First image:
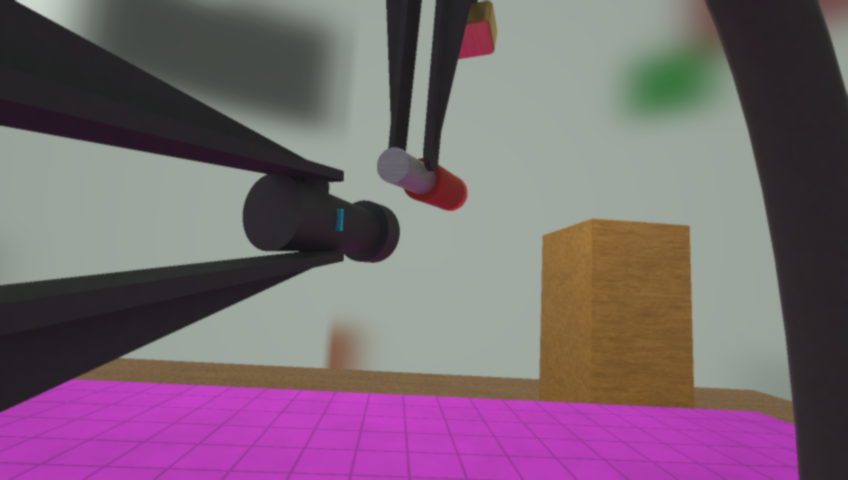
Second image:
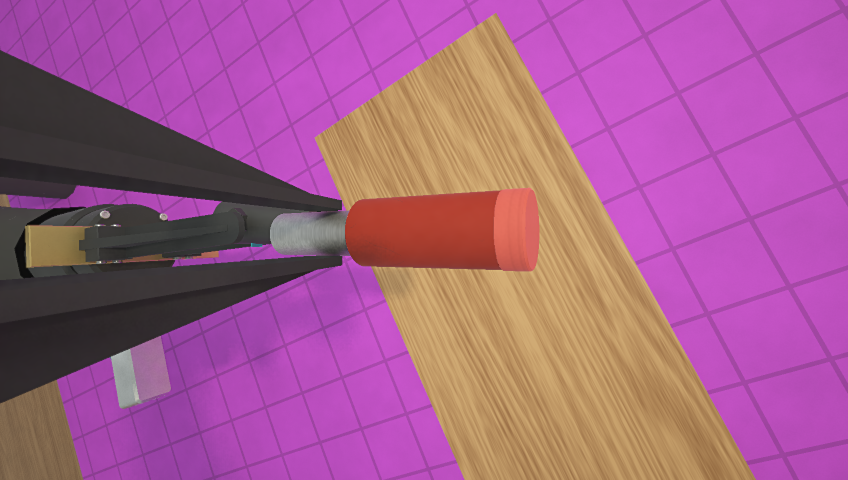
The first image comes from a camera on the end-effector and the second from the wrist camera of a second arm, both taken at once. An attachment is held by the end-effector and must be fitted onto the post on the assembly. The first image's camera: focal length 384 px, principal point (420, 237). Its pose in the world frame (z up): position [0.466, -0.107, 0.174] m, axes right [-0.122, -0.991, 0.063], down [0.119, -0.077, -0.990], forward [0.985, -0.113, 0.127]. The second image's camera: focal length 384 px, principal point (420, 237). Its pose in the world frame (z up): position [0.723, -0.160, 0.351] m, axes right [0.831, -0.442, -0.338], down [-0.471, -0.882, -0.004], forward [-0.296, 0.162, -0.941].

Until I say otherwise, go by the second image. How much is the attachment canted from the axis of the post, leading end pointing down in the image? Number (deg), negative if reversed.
4

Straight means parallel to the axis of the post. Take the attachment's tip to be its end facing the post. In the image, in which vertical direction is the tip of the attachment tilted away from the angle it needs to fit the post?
Down

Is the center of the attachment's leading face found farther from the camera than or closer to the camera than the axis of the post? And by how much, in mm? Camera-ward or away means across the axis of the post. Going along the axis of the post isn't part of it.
farther, 31.5 mm

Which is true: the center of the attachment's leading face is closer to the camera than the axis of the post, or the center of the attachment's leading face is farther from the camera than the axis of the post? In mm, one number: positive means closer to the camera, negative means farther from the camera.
-31.5

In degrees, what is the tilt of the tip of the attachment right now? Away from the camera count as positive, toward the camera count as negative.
+4°

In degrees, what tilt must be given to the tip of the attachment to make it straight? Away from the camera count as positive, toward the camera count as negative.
-4°
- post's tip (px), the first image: (392, 165)
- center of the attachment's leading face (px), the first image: (374, 233)
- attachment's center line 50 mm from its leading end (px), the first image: (290, 215)
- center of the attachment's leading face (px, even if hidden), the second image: (321, 227)
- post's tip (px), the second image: (286, 234)
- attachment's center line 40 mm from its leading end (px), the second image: (257, 223)
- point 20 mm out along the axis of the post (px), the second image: (250, 234)
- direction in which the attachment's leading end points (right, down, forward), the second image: [0.92, 0.07, -0.37]
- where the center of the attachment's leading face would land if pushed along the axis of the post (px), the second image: (337, 227)
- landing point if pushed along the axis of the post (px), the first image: (383, 234)

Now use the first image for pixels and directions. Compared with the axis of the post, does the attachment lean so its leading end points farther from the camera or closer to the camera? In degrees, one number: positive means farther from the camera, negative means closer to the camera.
-5

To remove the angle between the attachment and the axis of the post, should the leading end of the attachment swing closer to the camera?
no
